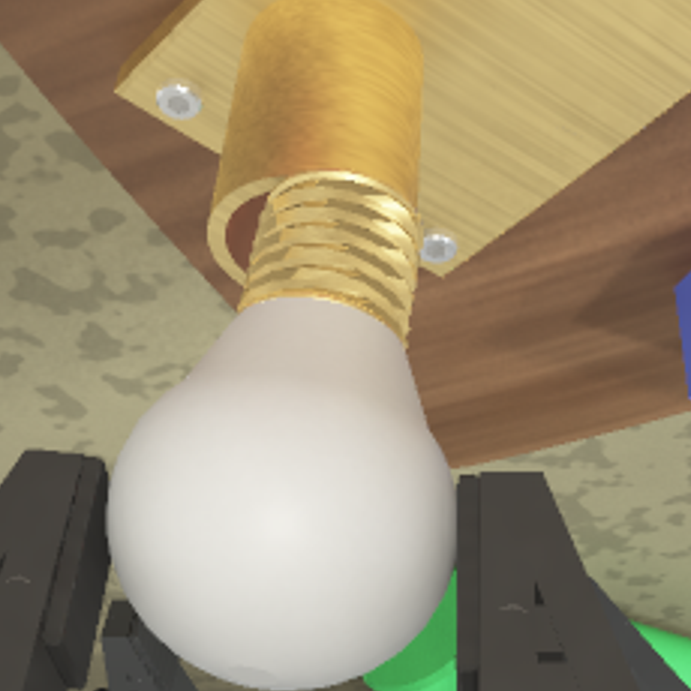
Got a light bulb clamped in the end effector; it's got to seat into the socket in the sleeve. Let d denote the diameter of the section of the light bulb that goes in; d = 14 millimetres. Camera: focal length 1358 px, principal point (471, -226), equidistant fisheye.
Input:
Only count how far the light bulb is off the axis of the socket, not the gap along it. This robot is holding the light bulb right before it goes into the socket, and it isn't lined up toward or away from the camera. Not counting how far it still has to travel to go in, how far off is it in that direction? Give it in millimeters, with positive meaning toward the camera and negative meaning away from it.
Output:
+6.7 mm

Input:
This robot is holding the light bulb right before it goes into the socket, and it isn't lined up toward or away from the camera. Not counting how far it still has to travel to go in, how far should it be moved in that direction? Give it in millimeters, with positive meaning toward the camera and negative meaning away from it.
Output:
-6.7 mm

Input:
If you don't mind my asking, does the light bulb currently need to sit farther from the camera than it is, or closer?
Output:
farther

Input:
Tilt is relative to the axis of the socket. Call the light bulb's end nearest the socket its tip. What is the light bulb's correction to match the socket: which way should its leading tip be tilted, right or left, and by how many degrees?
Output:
Left, 5 degrees

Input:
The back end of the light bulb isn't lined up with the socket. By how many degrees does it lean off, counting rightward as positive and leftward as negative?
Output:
-5°

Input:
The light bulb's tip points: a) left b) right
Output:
b

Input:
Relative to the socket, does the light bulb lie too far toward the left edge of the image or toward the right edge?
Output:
It lies too far toward the right edge.

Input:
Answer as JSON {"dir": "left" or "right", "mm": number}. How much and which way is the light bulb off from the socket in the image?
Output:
{"dir": "right", "mm": 2.6}
